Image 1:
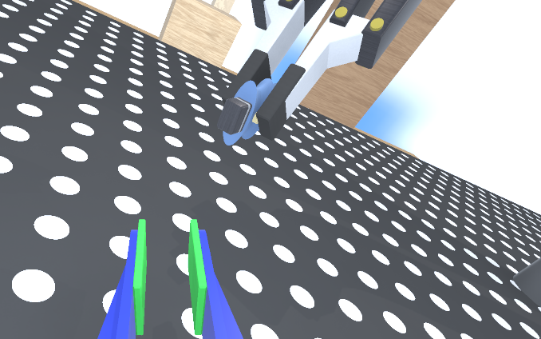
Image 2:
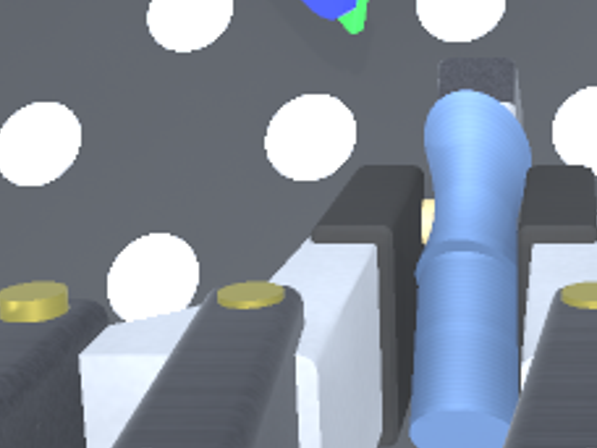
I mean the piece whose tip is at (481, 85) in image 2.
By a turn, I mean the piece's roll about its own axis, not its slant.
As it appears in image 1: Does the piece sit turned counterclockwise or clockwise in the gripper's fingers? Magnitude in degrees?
Clockwise, 2 degrees
